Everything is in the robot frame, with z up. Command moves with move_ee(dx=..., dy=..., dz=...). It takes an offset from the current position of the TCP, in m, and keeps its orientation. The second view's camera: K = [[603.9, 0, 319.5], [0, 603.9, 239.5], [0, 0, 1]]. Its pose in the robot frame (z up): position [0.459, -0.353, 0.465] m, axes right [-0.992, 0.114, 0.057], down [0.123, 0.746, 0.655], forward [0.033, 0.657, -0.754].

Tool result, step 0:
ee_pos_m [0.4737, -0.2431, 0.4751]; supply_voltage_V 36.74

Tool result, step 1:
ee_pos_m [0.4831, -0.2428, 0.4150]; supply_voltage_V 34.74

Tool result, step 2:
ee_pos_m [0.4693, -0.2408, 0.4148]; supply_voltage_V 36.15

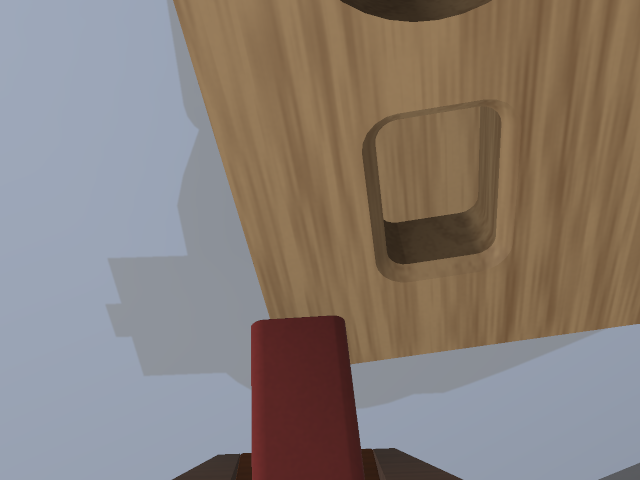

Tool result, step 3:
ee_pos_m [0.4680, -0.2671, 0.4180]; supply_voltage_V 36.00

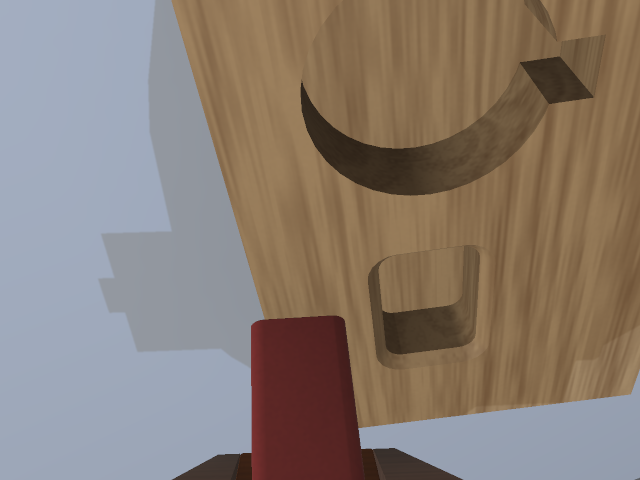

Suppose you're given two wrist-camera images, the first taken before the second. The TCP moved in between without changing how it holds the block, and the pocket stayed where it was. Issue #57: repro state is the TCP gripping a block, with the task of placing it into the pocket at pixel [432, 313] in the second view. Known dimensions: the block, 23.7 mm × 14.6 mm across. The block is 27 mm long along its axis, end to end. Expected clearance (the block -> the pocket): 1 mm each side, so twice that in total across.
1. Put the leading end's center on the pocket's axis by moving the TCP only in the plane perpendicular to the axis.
move_ee(dx=-0.0234, dy=-0.0008, dz=0.0000)
